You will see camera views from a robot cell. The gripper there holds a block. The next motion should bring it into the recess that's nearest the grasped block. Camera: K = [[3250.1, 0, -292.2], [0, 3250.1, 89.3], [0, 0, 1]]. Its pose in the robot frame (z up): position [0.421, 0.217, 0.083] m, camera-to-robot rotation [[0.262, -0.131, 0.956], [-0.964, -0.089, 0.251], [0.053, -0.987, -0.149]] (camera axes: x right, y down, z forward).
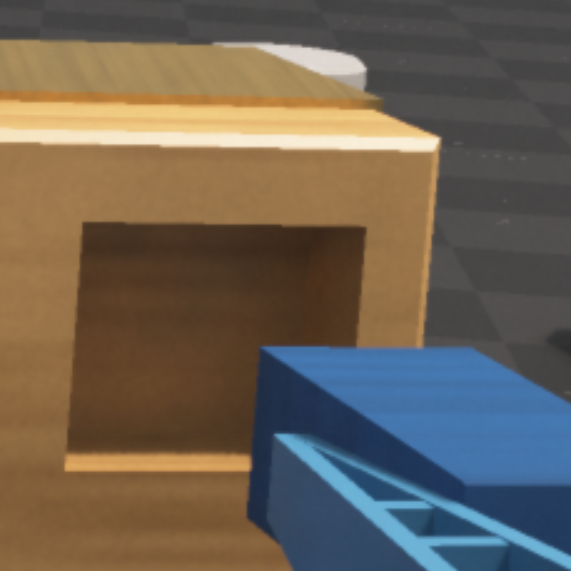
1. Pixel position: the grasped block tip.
[357, 431]

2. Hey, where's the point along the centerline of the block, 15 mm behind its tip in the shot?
[445, 491]

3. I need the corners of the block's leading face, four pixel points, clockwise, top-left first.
[258, 345], [470, 347], [455, 516], [244, 516]

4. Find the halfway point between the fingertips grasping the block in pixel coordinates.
[416, 476]

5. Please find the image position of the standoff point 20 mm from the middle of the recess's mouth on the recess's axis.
[310, 413]

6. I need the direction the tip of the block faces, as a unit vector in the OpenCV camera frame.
[-0.19, -0.16, 0.97]

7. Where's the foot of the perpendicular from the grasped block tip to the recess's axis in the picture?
[352, 442]

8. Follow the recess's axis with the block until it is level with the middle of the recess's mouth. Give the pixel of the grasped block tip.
[220, 338]

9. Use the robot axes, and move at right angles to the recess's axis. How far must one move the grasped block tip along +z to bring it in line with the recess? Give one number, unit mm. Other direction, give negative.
-0.8

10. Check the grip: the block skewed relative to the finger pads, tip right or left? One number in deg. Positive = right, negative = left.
0

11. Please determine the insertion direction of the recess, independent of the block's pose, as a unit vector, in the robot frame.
[0.90, 0.44, 0.00]

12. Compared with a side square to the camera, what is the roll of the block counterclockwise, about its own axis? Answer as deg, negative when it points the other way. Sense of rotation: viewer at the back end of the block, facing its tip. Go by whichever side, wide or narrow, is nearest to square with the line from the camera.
32

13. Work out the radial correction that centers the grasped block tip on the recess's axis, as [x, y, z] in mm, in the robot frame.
[-0.1, 0.3, -0.8]

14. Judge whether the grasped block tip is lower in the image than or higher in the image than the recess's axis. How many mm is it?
Higher, 0.8 mm

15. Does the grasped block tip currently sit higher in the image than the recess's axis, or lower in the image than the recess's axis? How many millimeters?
Higher, 0.8 mm

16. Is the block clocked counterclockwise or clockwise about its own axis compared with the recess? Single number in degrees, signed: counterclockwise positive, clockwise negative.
0

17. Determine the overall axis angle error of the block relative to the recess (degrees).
0 deg
